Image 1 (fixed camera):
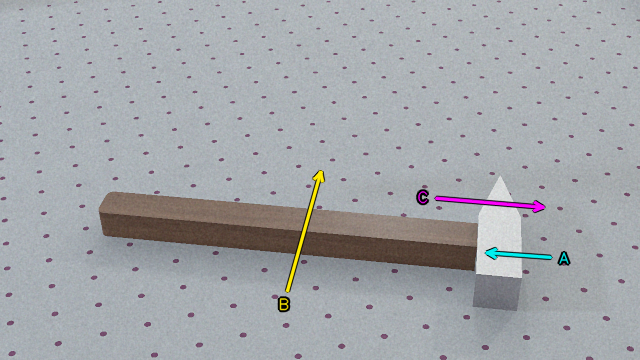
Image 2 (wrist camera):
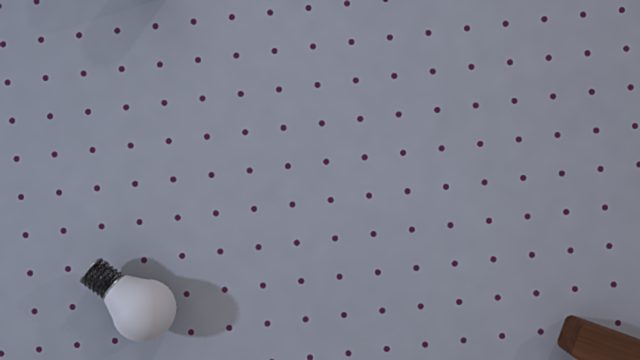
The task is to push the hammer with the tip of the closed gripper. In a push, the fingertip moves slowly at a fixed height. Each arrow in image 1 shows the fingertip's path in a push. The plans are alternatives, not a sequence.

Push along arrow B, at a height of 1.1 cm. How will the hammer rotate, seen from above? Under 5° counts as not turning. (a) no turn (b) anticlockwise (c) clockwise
c

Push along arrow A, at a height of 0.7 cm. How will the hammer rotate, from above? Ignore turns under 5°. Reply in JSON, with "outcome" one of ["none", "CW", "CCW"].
{"outcome": "none"}
